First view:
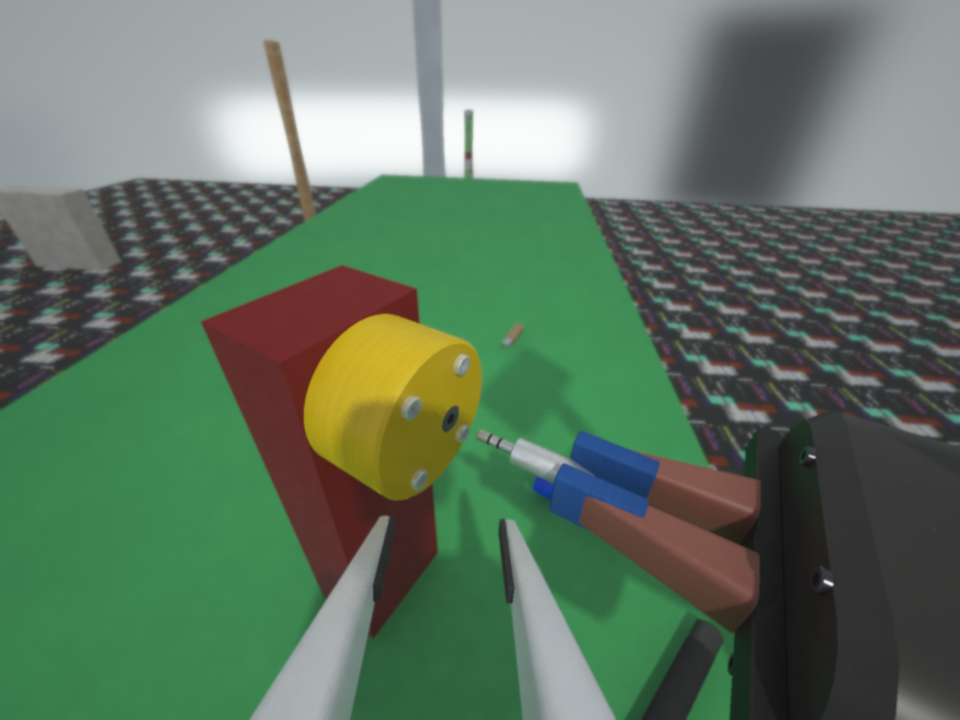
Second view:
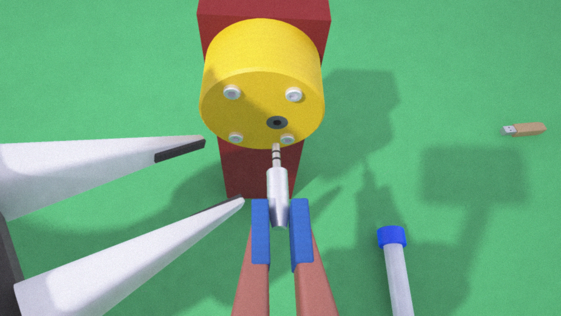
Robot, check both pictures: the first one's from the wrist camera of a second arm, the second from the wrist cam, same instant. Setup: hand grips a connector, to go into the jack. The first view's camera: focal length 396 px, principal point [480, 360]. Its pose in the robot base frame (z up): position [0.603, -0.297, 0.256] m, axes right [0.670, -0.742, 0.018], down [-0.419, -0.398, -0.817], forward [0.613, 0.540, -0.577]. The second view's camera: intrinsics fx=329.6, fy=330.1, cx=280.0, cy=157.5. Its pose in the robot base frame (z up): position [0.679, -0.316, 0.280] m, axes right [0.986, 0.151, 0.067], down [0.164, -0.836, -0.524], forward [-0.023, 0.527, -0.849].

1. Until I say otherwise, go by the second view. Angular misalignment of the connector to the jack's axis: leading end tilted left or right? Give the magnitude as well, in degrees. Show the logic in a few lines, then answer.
Leading end at [275, 144]
30 mm back along its center line: [278, 208]
If it were straight, that would be at [276, 208]
The difference has a component of 2.4 px right
At about 2.58 px/mm, that's 2.4 / 2.58 = 0.9 mm
Its tail end leans asin(0.9 / 30) = 2° that way, so its leading end points left
Answer: Left, 2°
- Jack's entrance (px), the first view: [450, 418]
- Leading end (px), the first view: [478, 434]
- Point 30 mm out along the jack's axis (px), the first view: [529, 456]
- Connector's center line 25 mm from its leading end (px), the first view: [548, 465]
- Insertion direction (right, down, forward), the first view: [-0.84, -0.32, 0.43]
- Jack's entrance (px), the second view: [277, 122]
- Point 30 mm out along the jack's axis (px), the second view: [277, 181]
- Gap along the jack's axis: 11.6 mm
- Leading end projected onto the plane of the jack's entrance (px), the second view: [275, 122]
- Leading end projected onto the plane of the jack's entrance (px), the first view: [449, 420]
